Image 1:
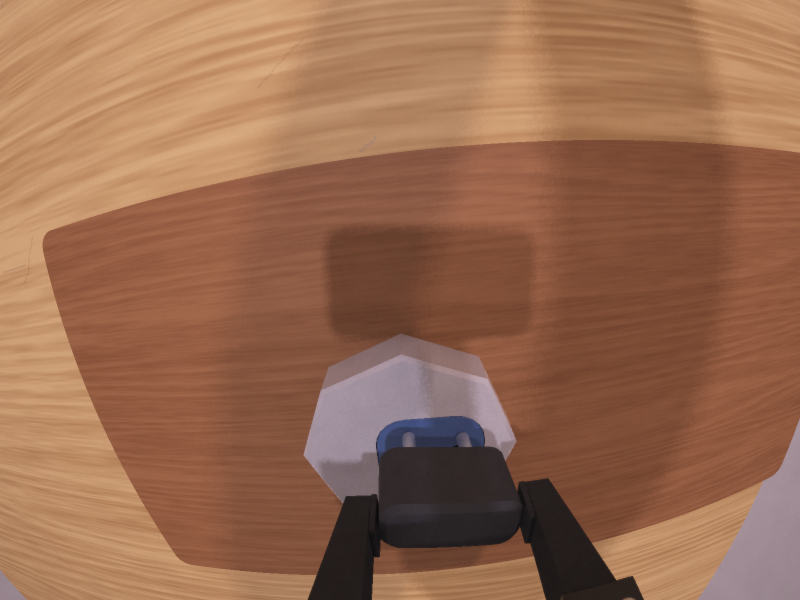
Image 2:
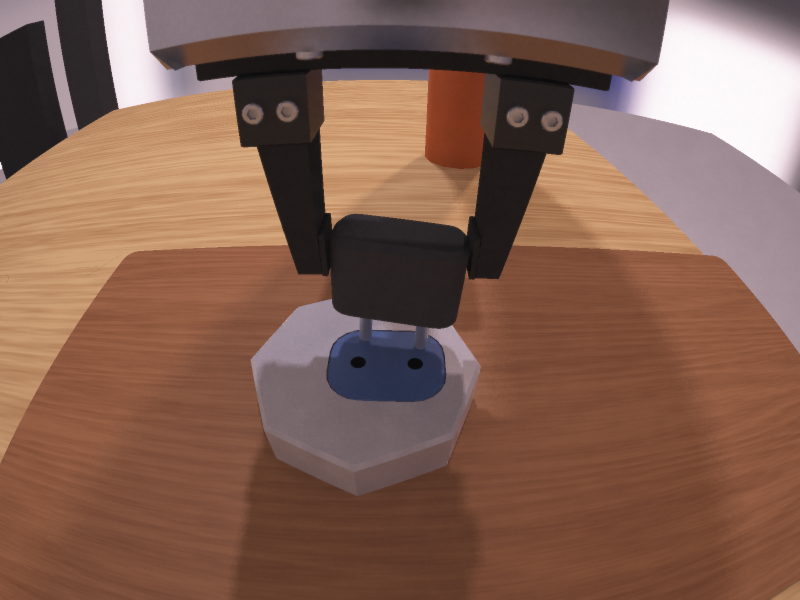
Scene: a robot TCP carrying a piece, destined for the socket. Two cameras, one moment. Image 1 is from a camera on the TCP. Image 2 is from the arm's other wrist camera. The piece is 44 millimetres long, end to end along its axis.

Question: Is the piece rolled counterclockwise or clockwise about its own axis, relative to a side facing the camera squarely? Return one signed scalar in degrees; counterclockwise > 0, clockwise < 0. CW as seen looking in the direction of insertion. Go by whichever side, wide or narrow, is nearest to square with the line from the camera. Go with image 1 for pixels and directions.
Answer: -14
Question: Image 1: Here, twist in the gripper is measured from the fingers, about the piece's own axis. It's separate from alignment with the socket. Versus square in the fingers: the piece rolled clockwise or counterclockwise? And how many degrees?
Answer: clockwise, 8°
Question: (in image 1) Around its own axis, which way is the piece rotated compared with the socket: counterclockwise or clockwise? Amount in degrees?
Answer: clockwise, 8°
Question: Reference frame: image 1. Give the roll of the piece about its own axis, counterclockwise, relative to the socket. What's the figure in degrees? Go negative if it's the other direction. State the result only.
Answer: -8
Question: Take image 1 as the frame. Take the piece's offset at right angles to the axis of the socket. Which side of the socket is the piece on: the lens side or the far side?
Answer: the lens side
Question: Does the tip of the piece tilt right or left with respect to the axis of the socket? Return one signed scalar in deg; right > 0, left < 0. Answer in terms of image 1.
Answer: -2
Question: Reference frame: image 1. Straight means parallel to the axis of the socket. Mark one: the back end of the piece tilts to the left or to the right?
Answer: right
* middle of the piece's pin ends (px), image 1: [435, 436]
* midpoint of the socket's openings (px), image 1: [431, 452]
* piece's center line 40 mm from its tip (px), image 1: [451, 521]
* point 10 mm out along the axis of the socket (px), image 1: [432, 470]
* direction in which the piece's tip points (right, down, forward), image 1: [-0.04, -0.31, 0.95]
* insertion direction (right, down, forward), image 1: [0.00, -0.31, 0.95]
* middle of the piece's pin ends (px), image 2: [392, 341]
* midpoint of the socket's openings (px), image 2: [386, 363]
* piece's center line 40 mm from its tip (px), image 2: [399, 242]
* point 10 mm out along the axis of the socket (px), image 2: [386, 342]
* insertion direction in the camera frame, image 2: [-0.02, 0.77, 0.64]
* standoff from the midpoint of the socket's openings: 1.5 mm
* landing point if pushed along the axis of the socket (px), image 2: [392, 344]
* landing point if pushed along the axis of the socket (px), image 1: [435, 433]
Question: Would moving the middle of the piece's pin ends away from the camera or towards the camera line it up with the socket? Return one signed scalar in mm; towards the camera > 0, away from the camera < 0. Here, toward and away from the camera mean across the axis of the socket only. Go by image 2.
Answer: 8.5
